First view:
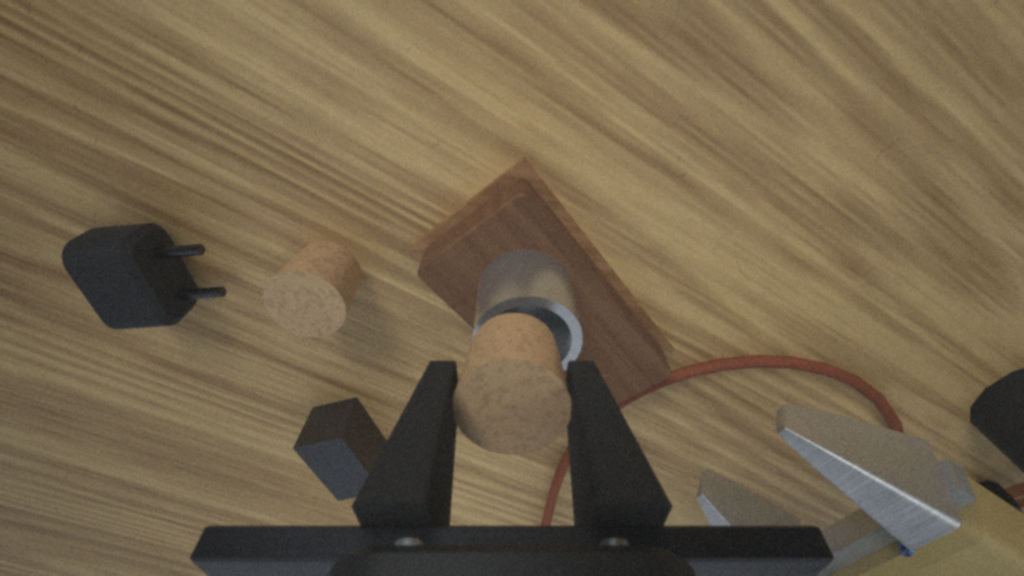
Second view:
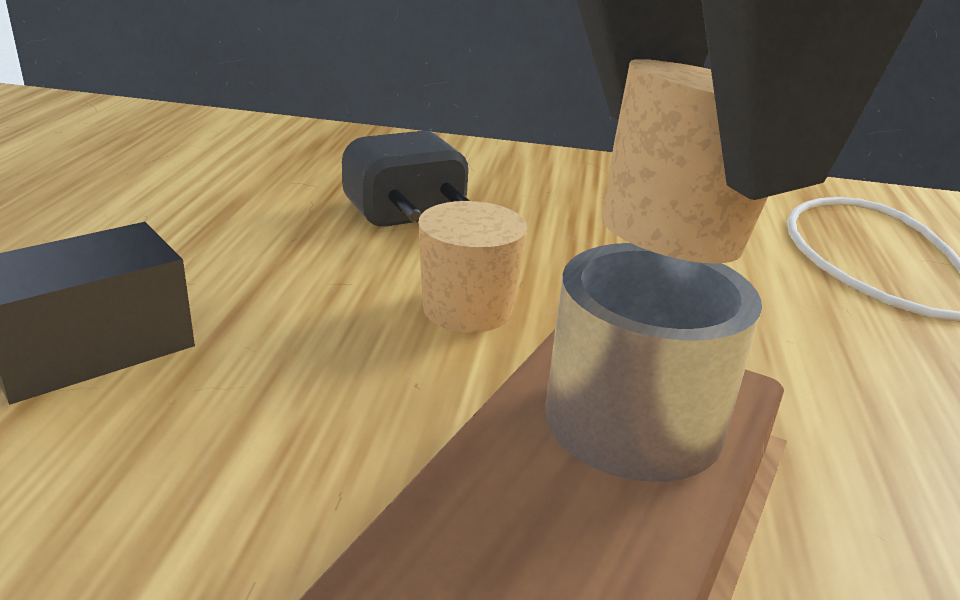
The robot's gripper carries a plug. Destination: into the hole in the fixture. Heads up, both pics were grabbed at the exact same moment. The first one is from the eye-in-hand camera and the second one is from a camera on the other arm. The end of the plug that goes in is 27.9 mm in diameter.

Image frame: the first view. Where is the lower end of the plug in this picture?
[514, 350]
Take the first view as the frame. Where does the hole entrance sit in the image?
[527, 342]
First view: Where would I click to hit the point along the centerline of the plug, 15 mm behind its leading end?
[513, 380]
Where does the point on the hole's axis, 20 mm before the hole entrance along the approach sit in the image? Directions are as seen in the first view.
[529, 387]
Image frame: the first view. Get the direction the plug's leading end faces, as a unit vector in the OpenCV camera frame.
[0.03, -0.41, 0.91]
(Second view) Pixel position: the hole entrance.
[660, 286]
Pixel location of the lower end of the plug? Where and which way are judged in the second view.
[671, 233]
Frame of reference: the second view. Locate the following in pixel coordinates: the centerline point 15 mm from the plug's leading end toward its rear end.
[695, 152]
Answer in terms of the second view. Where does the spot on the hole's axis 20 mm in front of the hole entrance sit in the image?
[681, 181]
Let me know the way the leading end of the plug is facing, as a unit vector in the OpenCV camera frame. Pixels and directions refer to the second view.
[-0.18, 0.89, 0.42]
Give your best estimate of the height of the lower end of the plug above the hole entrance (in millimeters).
8.1
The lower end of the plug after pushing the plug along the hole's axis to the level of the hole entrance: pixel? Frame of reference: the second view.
[663, 273]
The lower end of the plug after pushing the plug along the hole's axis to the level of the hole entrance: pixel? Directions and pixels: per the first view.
[514, 333]
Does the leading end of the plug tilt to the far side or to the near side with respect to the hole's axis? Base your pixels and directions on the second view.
Near side
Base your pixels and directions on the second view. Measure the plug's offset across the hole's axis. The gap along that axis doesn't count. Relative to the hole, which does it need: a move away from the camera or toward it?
toward
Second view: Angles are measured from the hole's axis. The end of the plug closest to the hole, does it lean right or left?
It leans left.
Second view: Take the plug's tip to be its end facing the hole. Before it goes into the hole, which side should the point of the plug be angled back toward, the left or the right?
It should be angled back toward the right.
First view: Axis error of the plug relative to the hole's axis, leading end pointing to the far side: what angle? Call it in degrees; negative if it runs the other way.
8
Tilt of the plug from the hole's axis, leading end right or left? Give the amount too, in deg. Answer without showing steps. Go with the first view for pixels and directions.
1 degree right
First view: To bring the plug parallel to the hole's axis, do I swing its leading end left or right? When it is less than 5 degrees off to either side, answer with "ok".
ok
